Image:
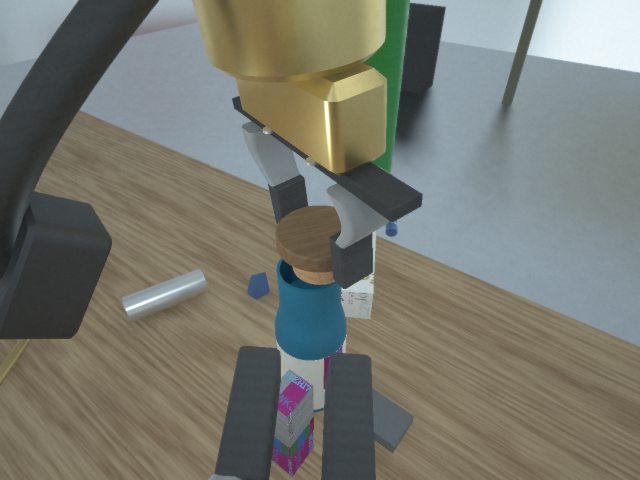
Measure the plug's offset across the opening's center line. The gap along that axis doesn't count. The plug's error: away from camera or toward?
Toward the camera.
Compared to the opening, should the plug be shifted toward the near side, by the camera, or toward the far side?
Toward the far side, 2.9 mm.
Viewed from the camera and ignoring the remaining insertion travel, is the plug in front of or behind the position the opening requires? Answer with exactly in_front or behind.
in_front
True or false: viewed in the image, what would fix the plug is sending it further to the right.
False
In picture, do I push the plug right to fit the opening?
No
